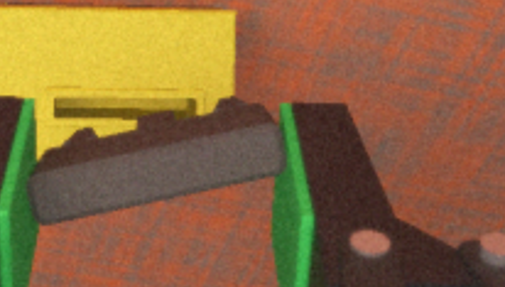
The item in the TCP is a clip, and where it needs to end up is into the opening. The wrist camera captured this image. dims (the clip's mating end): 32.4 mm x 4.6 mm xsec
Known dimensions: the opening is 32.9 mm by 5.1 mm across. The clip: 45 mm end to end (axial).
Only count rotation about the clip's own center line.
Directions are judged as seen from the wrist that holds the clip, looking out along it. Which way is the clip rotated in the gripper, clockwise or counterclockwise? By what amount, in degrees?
14° counterclockwise
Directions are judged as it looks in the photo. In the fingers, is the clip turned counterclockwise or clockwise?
Counterclockwise
